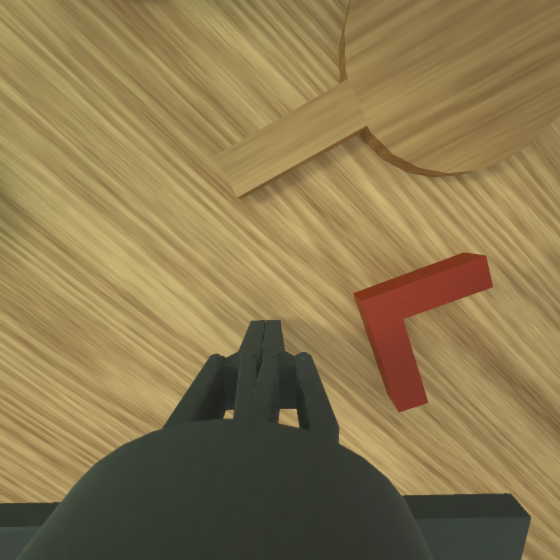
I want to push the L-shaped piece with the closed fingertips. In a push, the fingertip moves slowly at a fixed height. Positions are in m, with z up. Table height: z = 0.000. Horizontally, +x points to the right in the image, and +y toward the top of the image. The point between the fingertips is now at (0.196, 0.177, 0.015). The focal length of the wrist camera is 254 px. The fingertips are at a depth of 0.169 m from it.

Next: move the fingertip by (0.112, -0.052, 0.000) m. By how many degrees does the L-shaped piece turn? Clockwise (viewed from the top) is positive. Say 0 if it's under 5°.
-25

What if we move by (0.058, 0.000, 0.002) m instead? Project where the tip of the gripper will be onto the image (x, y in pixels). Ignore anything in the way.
(353, 336)

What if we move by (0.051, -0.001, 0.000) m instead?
(343, 337)

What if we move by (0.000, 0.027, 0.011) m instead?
(264, 301)

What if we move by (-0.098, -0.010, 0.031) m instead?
(87, 377)
